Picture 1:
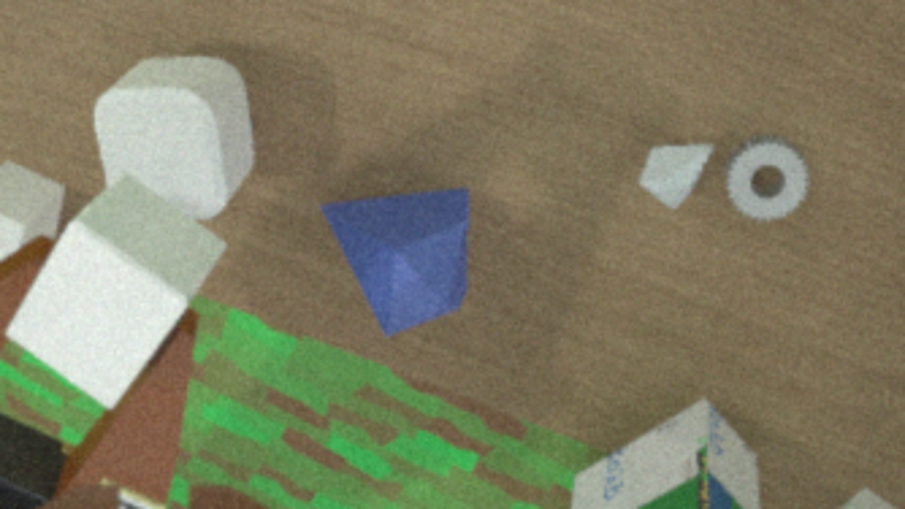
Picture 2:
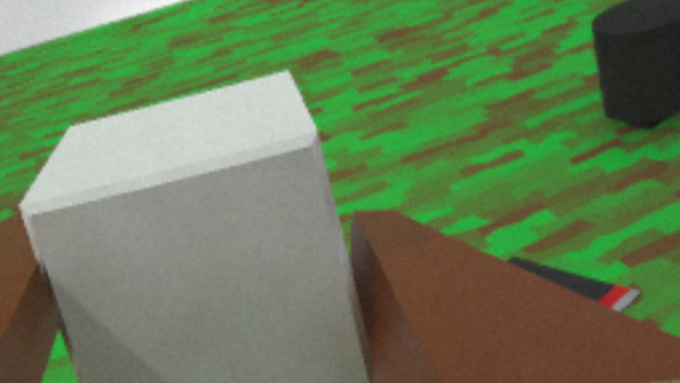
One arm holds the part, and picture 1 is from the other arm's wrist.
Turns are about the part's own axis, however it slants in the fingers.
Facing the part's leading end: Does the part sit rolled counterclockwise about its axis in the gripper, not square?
no

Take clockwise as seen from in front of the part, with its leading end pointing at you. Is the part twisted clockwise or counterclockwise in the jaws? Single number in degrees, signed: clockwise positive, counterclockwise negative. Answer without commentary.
15

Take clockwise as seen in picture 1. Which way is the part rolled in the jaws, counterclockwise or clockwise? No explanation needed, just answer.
clockwise
